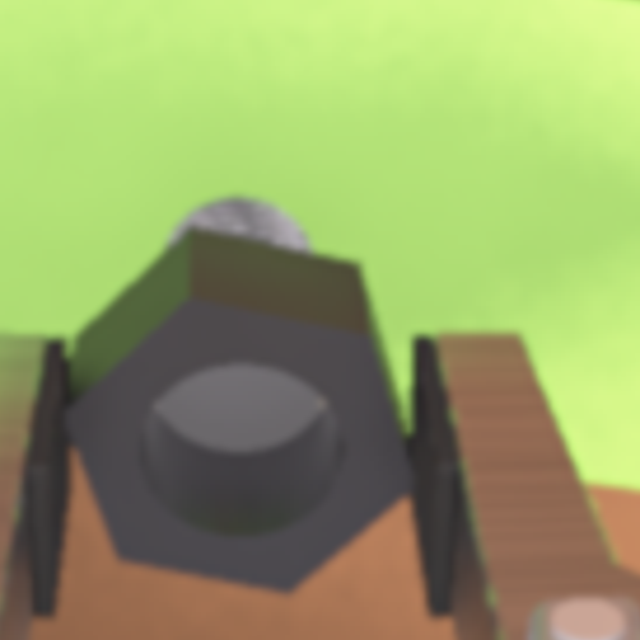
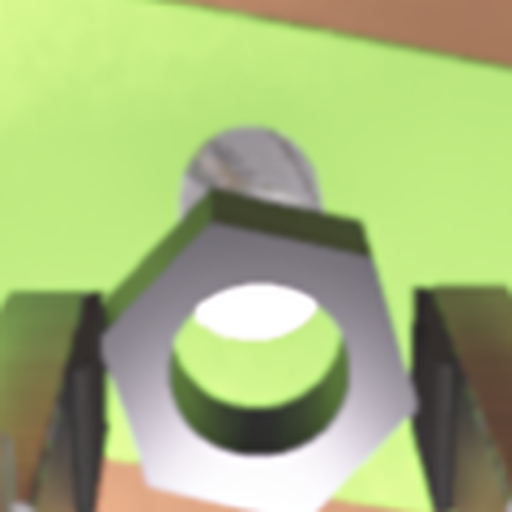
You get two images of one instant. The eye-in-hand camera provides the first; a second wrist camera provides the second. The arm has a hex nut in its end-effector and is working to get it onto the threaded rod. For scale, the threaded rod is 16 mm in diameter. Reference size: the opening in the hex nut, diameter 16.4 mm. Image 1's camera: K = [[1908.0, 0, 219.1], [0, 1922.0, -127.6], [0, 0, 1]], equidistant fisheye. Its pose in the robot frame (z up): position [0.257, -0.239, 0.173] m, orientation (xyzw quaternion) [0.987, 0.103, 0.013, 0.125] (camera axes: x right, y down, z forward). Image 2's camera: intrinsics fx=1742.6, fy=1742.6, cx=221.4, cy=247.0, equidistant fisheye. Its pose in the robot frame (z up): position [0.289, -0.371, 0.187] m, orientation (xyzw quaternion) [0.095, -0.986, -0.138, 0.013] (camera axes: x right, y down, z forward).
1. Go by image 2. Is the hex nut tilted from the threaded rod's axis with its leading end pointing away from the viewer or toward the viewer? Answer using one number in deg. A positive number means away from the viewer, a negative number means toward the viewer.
0
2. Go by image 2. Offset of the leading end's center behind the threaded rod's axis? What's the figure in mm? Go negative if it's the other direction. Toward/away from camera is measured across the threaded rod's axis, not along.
5.4
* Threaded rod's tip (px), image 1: [240, 408]
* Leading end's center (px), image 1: [239, 371]
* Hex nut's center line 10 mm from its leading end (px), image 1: [240, 430]
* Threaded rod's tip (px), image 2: [254, 265]
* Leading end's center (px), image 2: [256, 326]
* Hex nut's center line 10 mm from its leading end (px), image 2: [258, 361]
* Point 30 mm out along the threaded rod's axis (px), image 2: [261, 370]
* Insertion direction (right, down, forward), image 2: [0.00, -0.28, 0.96]
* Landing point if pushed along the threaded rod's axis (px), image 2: [256, 317]
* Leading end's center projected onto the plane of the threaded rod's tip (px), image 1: [239, 356]
